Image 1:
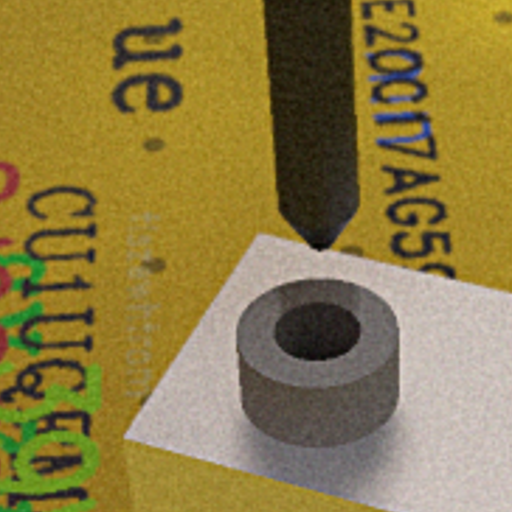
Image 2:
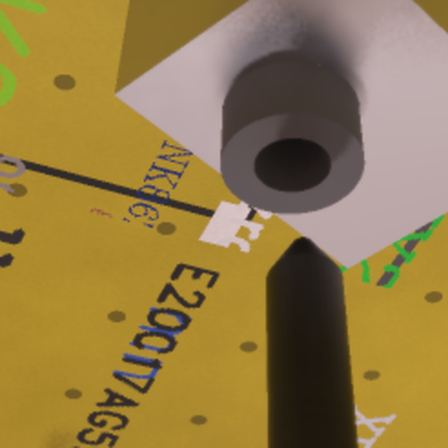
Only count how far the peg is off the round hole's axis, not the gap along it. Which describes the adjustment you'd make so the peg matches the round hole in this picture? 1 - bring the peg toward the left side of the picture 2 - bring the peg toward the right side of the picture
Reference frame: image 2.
1
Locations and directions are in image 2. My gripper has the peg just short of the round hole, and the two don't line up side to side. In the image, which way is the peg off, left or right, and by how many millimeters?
Right, 0.8 mm
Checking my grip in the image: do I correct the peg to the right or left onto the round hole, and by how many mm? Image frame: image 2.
Left, 0.8 mm
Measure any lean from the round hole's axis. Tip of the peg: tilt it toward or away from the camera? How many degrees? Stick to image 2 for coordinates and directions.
Toward, 3°
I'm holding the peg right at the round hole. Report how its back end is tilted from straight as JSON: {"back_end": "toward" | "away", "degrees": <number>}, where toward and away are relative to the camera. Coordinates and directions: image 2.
{"back_end": "toward", "degrees": 3}
